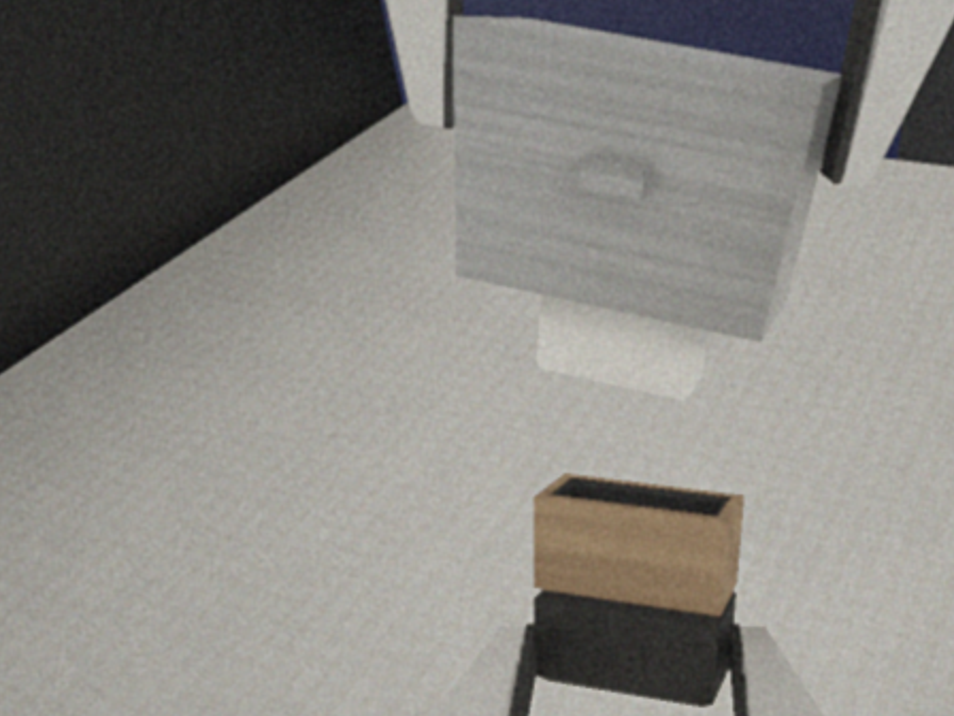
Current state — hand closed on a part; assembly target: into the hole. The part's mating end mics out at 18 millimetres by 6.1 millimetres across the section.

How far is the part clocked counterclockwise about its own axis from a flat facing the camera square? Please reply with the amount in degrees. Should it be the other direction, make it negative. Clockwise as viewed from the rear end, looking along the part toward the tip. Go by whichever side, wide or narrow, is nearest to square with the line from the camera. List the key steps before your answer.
Across its tip, its midline runs from (548, 360) to (690, 392)
Square to the camera, that would run from (544, 366) to (692, 387)
So it's rolled about 14° clockwise
Answer: -14
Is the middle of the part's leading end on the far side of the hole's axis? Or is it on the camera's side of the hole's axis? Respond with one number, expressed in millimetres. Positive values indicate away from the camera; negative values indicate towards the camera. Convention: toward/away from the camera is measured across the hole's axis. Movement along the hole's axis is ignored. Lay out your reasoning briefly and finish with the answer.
Tip at (618, 376), hole at (641, 496)
Gap along the axis ≈ 12.7 mm
Pushed straight in, it lands at (615, 483)
Its miss has a component of 11.7 px away from the camera
Scale that way ≈ 2.52 px/mm
Offset = 11.7 / 2.52 = 4.6 mm
Answer: 4.6
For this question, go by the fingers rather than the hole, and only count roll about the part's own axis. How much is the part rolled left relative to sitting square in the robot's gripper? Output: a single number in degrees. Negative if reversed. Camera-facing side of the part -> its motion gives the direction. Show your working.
Across its tip, its midline runs from (548, 360) to (690, 392)
Square in the fingers, that would run from (544, 368) to (691, 384)
So it's rolled about 19° left
Answer: 19
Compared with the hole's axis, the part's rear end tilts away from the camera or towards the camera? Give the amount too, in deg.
9° towards
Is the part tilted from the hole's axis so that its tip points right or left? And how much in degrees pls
5° left
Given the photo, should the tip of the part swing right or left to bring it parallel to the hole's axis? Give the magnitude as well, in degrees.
5° right
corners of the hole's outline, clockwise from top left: (555, 494), (574, 478), (725, 497), (713, 514)
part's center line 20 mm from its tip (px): (641, 195)
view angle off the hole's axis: 72°
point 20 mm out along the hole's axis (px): (648, 319)
